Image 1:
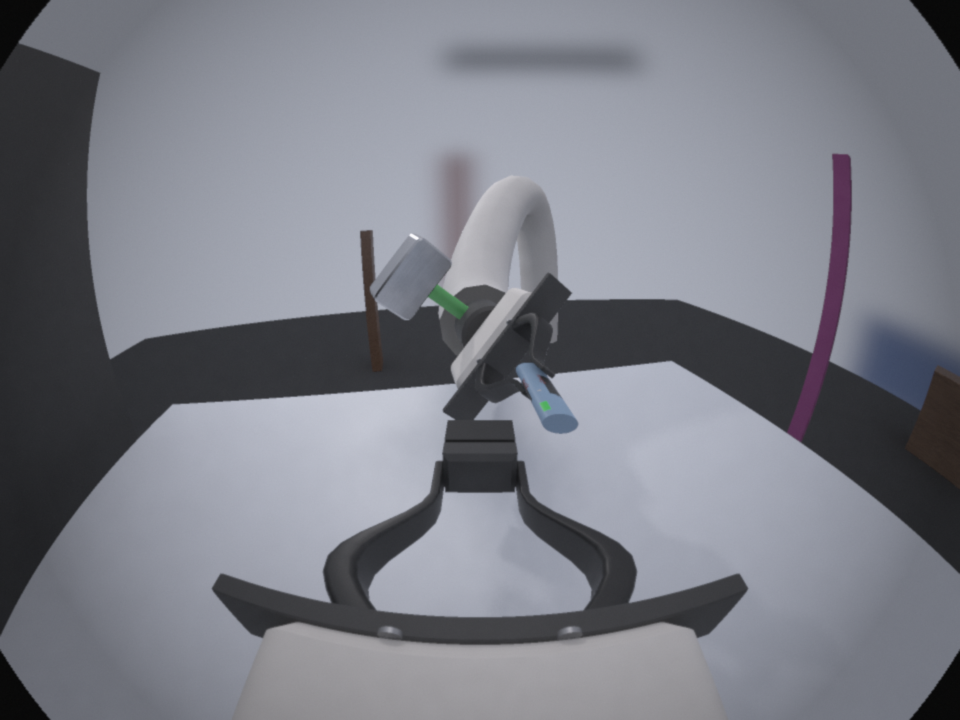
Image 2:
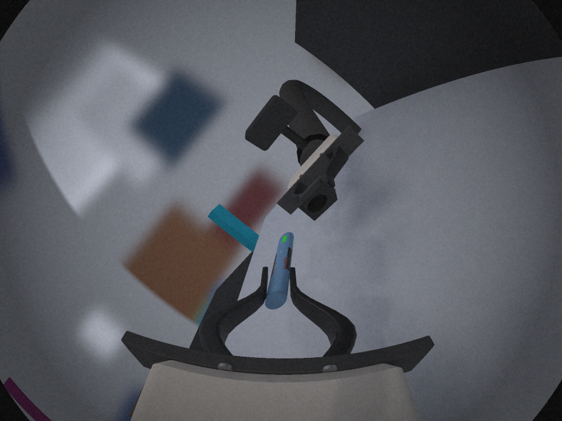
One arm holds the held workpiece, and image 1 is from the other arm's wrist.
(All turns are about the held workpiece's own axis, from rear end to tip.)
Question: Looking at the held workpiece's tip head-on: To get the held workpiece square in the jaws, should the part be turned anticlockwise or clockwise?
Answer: clockwise
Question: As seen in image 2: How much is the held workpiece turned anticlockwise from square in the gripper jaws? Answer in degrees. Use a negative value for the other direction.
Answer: -25.9
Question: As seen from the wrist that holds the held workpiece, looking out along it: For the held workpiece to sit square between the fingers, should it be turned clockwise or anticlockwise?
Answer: anticlockwise
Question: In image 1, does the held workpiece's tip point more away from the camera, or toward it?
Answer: toward
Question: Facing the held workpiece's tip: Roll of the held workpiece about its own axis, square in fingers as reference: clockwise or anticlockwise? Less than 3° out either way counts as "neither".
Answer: anticlockwise
